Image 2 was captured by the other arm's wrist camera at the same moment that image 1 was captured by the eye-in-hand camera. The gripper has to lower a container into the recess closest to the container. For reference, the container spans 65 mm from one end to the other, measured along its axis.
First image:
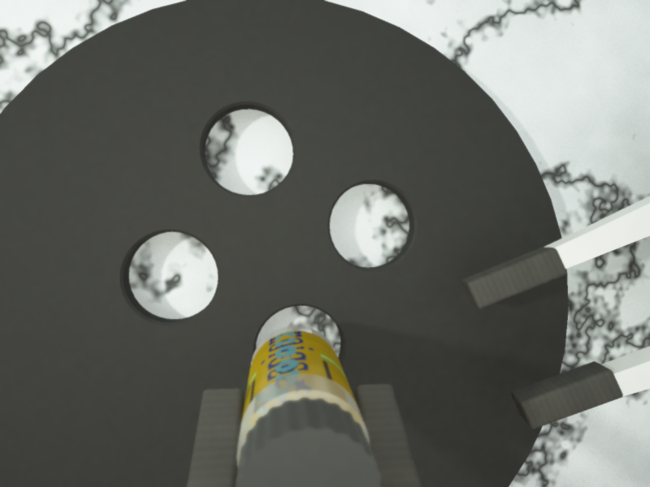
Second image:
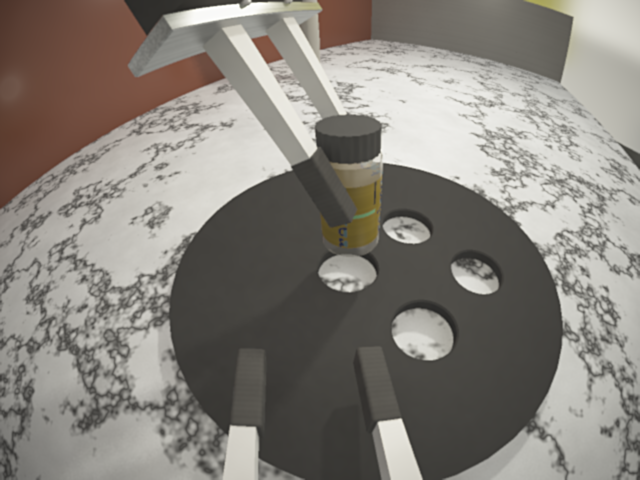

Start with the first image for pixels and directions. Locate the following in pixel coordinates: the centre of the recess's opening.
(300, 350)

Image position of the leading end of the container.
(294, 366)

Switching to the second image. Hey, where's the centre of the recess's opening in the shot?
(347, 266)

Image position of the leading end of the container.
(350, 240)

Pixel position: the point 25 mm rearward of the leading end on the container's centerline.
(350, 201)

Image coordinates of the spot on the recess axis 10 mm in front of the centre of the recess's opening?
(348, 254)

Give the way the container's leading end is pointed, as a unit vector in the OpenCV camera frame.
[0.06, 0.74, 0.67]

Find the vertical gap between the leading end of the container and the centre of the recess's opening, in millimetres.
18.2 mm

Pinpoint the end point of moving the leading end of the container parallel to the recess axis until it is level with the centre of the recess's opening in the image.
(349, 263)

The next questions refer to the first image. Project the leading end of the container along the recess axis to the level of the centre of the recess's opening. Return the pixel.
(292, 350)

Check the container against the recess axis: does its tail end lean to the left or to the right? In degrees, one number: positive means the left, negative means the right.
1

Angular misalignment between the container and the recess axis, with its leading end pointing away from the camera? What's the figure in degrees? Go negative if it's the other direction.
-3

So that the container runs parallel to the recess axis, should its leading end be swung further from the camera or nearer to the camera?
further

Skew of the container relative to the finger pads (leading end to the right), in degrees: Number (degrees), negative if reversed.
1
